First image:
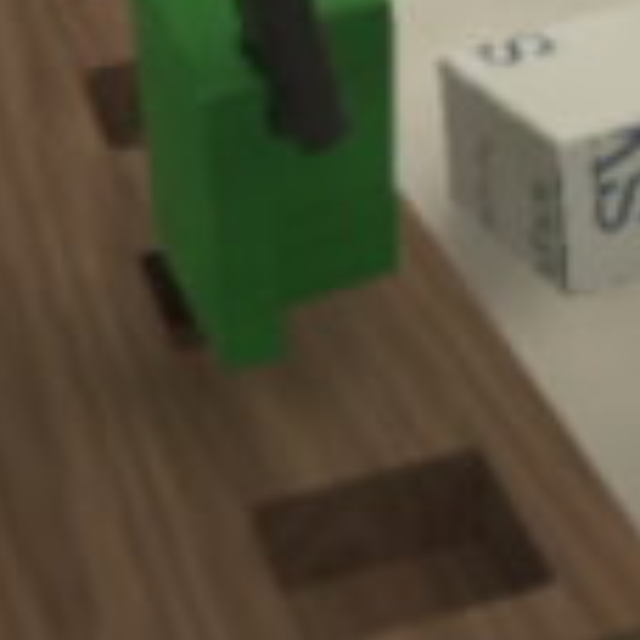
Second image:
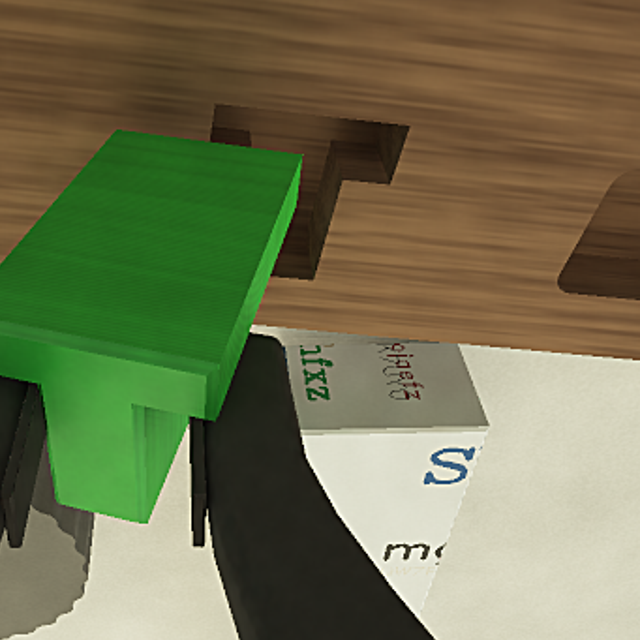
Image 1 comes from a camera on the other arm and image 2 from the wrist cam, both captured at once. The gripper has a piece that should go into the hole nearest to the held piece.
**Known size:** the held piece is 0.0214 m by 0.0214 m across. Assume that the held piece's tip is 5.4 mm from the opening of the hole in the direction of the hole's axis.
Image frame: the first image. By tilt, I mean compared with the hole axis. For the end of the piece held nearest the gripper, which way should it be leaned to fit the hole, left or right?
left
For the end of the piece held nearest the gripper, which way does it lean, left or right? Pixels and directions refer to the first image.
right
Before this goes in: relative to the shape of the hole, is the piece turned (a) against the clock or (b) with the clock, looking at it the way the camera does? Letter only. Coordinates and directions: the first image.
a
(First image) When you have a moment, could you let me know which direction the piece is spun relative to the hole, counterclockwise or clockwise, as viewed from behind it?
Counterclockwise
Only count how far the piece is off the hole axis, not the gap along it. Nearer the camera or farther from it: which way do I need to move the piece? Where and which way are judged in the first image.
Farther from it.
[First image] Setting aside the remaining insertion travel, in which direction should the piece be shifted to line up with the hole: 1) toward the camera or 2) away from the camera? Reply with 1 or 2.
2
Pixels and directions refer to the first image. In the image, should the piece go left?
Yes
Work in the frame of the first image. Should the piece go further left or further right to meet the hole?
left
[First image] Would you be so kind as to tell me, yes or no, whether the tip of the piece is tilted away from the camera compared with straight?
Yes
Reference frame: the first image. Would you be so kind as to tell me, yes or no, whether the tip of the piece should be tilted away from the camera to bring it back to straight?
No
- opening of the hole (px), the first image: [258, 277]
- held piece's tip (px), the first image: [287, 278]
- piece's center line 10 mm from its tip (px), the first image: [283, 210]
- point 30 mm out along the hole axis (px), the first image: [227, 31]
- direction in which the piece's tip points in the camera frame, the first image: [-0.03, 0.80, 0.60]
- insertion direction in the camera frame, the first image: [0.06, 0.93, 0.36]
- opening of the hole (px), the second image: [292, 202]
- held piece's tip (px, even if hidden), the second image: [205, 223]
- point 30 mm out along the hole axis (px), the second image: [321, 362]
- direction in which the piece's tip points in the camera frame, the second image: [0.28, -0.65, 0.71]
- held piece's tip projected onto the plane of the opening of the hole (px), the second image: [205, 200]
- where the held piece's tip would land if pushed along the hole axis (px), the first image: [292, 322]
